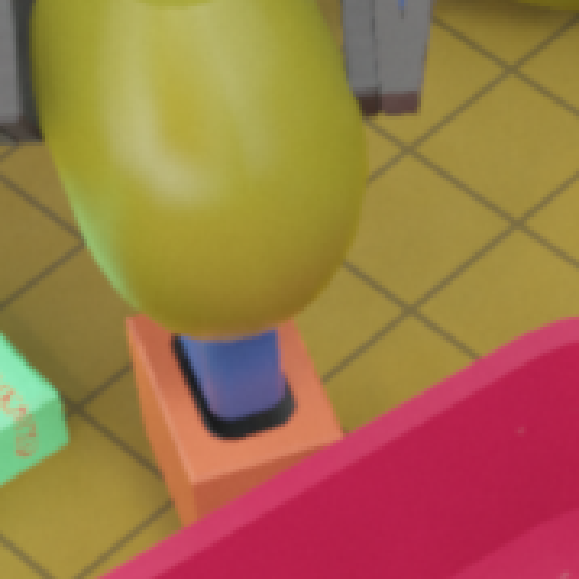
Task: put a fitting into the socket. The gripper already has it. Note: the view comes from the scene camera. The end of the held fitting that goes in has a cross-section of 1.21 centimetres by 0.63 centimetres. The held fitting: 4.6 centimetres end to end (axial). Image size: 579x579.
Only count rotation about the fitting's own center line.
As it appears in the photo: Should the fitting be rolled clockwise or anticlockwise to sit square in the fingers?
Clockwise
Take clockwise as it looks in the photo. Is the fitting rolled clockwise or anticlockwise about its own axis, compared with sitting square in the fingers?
Anticlockwise
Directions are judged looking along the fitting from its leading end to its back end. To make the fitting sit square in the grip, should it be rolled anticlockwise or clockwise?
Anticlockwise
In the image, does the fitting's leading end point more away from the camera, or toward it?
Away
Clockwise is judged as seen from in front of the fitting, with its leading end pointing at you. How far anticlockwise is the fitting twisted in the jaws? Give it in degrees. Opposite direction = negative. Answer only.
-16.4
